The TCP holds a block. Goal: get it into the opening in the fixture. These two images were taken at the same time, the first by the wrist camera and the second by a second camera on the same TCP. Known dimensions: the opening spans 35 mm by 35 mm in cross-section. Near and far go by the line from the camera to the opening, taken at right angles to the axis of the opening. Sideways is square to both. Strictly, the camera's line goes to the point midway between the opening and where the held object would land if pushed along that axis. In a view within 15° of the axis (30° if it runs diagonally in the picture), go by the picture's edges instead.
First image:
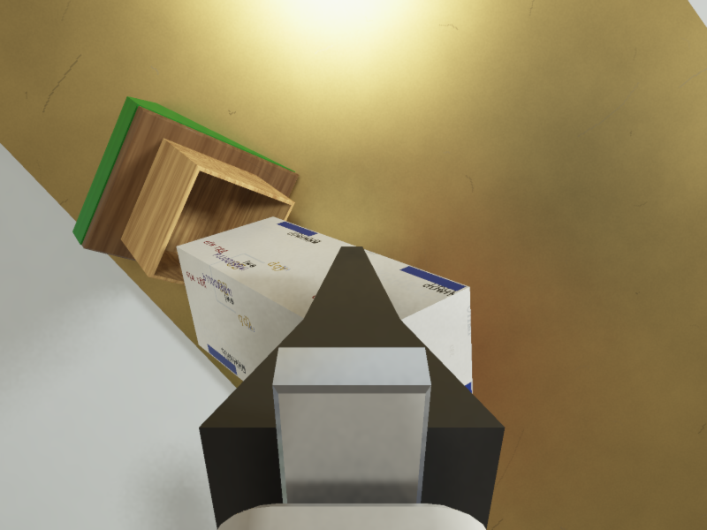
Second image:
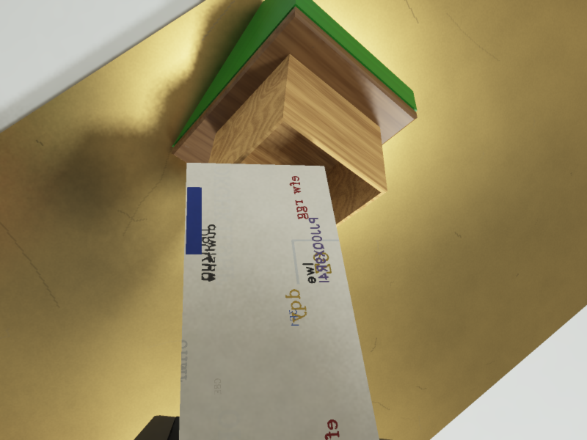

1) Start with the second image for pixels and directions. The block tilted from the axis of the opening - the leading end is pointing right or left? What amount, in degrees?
left, 10 degrees

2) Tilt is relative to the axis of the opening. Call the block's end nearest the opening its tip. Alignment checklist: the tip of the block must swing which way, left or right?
right

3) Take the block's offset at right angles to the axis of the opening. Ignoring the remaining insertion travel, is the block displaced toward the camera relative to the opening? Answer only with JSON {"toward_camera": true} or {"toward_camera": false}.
{"toward_camera": true}

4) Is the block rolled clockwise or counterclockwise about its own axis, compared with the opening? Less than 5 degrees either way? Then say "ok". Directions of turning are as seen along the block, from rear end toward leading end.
counterclockwise

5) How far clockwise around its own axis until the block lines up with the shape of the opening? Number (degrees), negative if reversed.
32

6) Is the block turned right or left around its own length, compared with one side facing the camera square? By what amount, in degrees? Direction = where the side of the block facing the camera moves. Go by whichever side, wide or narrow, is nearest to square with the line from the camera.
right, 7 degrees

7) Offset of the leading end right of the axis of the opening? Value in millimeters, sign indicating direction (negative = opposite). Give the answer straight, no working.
-10.5

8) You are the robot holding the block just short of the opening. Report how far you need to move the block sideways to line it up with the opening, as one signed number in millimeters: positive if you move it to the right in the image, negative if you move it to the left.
+10.5 mm

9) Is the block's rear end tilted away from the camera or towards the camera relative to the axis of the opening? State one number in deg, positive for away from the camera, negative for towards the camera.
5
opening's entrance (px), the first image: [225, 238]
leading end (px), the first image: [236, 279]
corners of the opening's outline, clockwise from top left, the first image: [199, 170], [291, 205], [248, 296], [153, 274]
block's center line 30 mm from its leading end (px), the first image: [286, 307]
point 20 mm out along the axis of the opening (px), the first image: [253, 264]
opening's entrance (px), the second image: [291, 194]
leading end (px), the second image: [251, 208]
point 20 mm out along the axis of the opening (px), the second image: [287, 249]
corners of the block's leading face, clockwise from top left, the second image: [186, 162], [324, 165], [302, 244], [189, 244]
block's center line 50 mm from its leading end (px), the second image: [265, 396]
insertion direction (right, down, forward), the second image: [0.05, -0.73, 0.68]
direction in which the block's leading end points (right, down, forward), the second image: [-0.11, -0.79, 0.60]
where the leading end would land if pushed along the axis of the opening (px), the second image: [255, 185]
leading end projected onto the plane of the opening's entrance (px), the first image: [225, 268]

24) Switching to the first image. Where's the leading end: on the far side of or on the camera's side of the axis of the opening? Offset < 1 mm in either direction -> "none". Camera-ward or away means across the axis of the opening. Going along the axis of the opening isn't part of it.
far side
